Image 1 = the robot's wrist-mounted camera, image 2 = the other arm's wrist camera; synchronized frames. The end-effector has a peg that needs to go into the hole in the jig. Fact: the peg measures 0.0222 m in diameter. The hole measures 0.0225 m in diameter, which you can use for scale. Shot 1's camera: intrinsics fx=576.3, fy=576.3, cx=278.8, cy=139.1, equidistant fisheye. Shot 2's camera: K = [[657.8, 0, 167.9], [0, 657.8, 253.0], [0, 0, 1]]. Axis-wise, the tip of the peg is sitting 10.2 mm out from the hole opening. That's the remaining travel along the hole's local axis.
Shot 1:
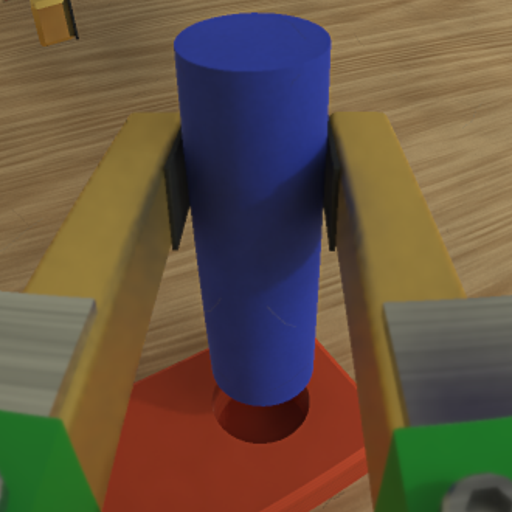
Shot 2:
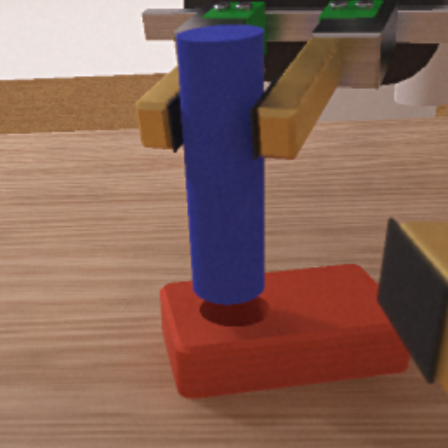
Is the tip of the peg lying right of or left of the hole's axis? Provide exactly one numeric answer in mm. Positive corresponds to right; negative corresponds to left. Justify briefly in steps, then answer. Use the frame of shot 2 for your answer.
Bottom at (228,284), hole at (234,308)
Gap along the axis ≈ 10.2 mm
Pushed straight in, it lands at (229,313)
Its miss has a component of 5.9 px left
Scale that way ≈ 3.18 px/mm
Offset = 5.9 / 3.18 = 1.9 mm
=> -1.9
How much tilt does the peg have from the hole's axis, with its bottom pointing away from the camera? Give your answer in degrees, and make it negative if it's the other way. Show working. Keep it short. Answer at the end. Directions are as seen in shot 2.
If it were straight, the peg would be seen about 63° from end-on
It's seen about 59° from end-on
Its tail end leans 63 - 59 = 4° closer to the camera, so its bottom points farther from the camera
=> +4
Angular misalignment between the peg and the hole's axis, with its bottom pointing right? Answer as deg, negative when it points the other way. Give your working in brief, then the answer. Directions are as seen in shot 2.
Bottom at (228,284)
50 mm back along its center line: (223,126)
If it were straight, that would be at (226,123)
The difference has a component of 3.7 px left
At about 3.67 px/mm, that's 3.7 / 3.67 = 1.0 mm
Its tail end leans asin(1.0 / 50) = 1° that way, so its bottom points right
=> +1
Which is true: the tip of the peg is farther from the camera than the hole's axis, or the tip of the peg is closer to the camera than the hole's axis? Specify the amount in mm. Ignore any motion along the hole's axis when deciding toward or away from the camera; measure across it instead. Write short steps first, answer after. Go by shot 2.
Shot 2: bottom at (228,284), hole at (234,308)
Shot 1: bottom at (262,364), hole at (260,400)
Let g be the gap along the axis, d the offset away from shot 2's camera, and s the offset to the right in shot 2
s ≈ -1.8 mm
In shot 2 it looks 7.3 mm out along the axis: 0.87 g + 0.49 d = 7.3
In shot 1 it looks 8.1 mm out along the axis: 0.47 g - 0.84 d - 0.26 s = 8.1
Solving: g = 10.3 mm, d = -3.3 mm
=> 3.3 mm closer
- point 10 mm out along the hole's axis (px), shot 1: (259,379)
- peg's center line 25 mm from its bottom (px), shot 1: (259,287)
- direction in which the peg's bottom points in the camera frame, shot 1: [0.00, 0.85, 0.53]
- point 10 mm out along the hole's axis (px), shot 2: (234,280)
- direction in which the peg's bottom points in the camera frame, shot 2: [0.07, 0.88, 0.47]
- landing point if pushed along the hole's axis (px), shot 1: (263,386)
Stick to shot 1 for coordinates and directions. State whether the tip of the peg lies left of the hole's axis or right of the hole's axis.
right
